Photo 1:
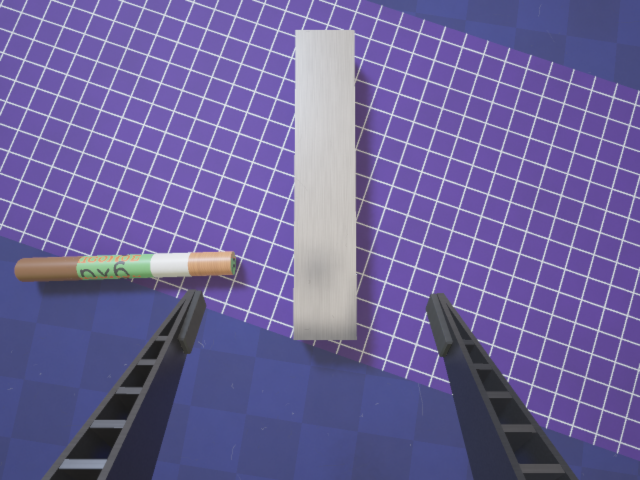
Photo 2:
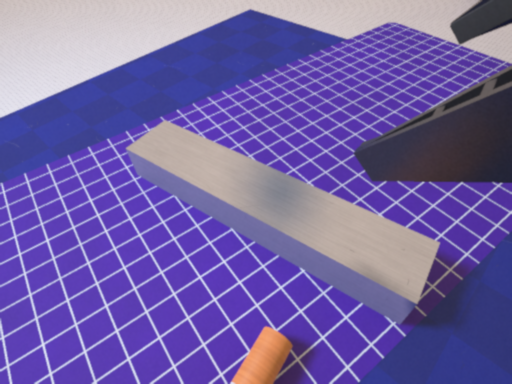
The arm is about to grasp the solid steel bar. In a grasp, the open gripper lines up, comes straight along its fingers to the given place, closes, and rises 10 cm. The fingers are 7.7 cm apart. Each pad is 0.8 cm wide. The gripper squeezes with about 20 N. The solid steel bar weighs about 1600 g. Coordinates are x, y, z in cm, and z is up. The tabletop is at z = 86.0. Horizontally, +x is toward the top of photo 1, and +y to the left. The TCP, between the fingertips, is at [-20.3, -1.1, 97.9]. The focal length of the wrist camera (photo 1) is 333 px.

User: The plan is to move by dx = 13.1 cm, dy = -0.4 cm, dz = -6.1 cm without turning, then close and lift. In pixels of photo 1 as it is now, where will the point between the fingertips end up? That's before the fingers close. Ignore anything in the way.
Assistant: [324, 52]

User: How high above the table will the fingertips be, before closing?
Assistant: 5.8 cm

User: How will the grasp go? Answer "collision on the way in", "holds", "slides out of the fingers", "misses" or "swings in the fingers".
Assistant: misses

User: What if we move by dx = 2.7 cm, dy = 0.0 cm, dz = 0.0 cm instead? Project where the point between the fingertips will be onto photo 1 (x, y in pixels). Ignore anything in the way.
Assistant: [316, 220]

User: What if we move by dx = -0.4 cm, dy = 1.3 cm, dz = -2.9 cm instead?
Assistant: [285, 302]

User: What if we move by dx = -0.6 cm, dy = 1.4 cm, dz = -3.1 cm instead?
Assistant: [284, 306]

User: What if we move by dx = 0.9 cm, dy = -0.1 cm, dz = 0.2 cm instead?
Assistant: [318, 272]
